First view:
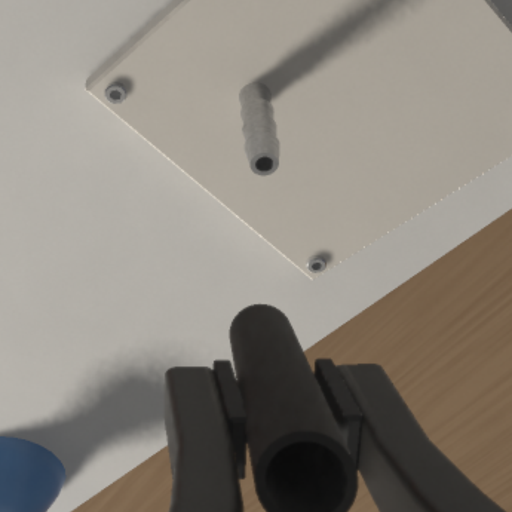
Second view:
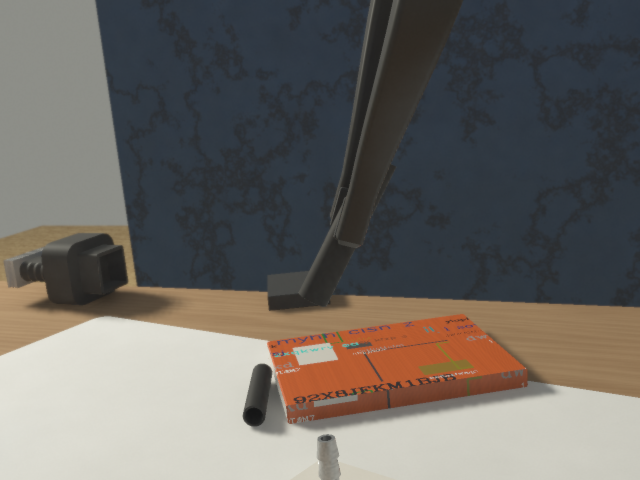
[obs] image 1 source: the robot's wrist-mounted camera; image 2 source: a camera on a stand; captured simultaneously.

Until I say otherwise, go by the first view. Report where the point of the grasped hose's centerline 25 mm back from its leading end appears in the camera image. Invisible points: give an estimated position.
[277, 387]

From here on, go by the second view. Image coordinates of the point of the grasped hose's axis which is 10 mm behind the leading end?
[325, 273]

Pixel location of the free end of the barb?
[326, 438]

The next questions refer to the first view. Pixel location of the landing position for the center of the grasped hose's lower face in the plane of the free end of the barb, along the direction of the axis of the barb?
[243, 163]

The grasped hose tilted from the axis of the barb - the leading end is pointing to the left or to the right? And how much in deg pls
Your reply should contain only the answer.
left, 4.0°

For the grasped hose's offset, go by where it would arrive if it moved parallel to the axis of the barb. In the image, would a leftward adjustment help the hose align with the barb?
No

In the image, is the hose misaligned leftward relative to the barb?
Yes

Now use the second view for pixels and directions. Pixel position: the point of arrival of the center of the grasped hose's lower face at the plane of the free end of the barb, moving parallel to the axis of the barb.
[324, 432]

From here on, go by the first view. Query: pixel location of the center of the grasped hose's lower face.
[260, 334]

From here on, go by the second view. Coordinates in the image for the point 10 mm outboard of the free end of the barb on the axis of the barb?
[323, 411]

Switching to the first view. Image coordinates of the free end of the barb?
[264, 164]

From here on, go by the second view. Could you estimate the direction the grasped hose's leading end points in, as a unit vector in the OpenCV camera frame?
[-0.44, 0.89, 0.13]

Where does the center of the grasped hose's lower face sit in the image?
[312, 299]

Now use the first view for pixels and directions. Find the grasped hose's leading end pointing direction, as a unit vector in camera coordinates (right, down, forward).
[0.07, -0.06, 1.00]

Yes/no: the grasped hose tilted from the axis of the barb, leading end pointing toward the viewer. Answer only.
no

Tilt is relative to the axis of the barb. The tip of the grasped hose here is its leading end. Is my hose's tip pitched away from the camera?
Yes.

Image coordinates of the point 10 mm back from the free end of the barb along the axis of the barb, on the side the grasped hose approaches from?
[268, 192]

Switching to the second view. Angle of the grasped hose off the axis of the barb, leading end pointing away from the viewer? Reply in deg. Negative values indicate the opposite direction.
-3.4

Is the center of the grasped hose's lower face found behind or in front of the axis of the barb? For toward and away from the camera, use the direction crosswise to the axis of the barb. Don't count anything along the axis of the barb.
behind

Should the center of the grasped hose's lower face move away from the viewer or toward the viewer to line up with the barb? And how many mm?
toward, 4.5 mm

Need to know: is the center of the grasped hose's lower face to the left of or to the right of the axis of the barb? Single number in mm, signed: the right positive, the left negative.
-0.2
